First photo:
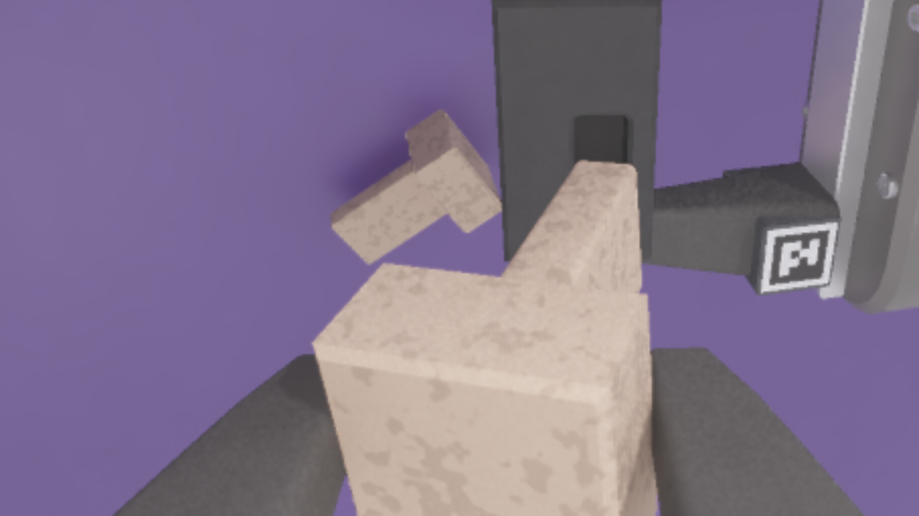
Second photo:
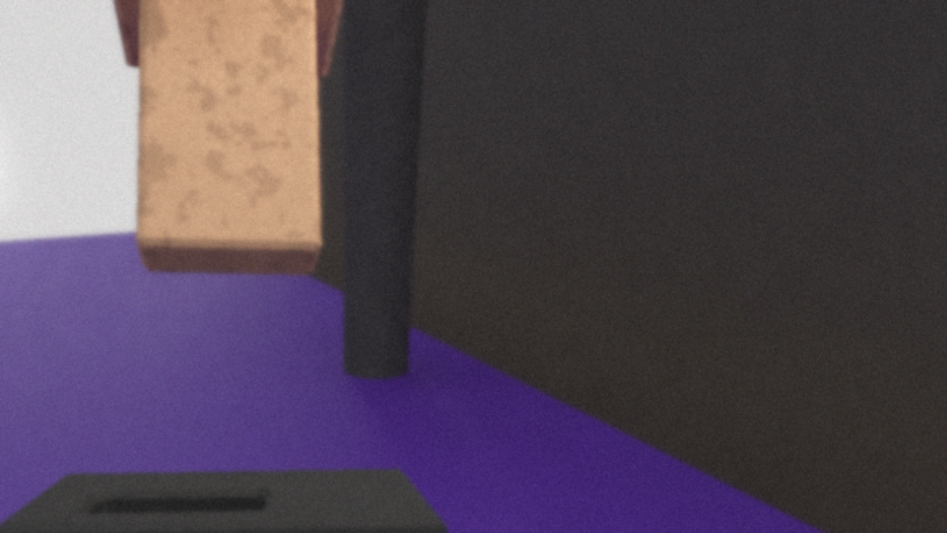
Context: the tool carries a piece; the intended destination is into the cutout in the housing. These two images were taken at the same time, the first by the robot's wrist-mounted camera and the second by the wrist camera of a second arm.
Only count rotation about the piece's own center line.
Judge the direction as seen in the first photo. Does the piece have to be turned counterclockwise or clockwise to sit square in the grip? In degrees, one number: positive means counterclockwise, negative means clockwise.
-4
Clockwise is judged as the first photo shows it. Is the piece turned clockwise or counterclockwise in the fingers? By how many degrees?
Counterclockwise, 4 degrees
